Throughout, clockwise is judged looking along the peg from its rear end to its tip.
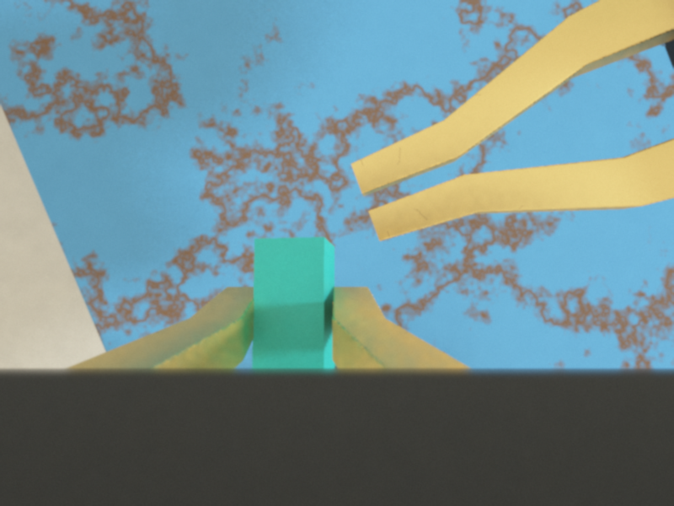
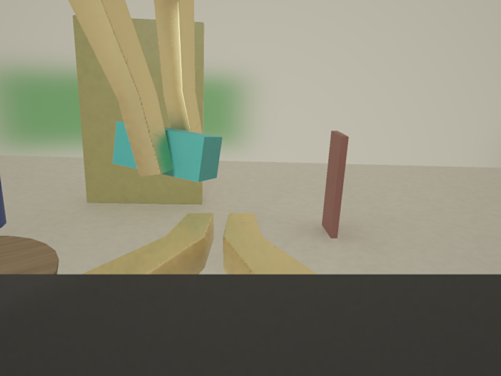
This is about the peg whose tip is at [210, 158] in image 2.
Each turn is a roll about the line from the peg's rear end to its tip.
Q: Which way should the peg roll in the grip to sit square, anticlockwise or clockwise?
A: Clockwise

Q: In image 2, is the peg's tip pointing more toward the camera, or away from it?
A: Toward

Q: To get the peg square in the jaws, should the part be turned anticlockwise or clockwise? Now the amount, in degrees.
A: Clockwise, 8°
